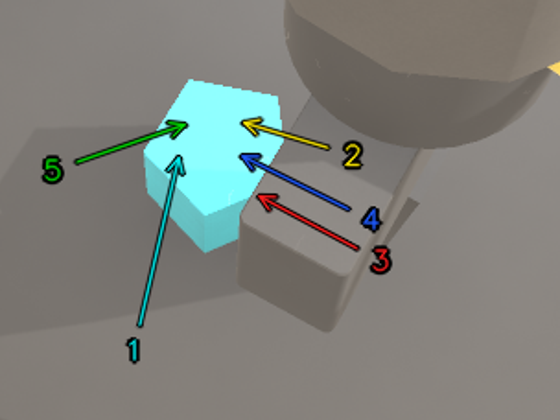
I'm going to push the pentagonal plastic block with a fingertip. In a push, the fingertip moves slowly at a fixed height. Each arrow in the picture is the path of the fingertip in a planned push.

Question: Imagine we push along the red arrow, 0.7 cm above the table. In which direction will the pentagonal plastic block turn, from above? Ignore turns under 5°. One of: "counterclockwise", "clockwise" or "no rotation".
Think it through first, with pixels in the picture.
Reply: The push goes from (357, 248) to (259, 196).
In the picture, it goes mostly left.
The center of mass is at (220, 165). Projected to the push's height, it's at (219, 177).
The push's line passes through the center of mass.
Pushing left, through the center of mass, slides it with almost no turn.
Answer: no rotation
